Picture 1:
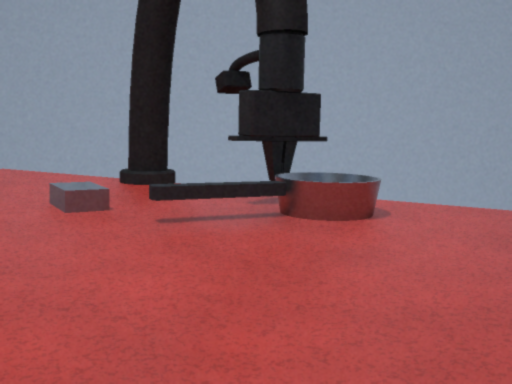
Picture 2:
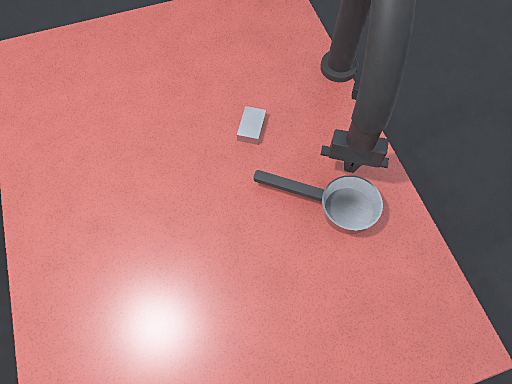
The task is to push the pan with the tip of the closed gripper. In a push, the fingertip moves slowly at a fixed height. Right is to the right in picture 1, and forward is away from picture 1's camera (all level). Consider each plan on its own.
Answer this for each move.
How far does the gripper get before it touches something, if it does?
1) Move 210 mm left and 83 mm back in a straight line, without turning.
All the way
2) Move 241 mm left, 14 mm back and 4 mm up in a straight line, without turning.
All the way
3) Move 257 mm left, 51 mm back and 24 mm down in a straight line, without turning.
About 205 mm
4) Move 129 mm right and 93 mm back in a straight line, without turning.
About 13 mm
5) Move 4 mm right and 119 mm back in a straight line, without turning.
About 15 mm
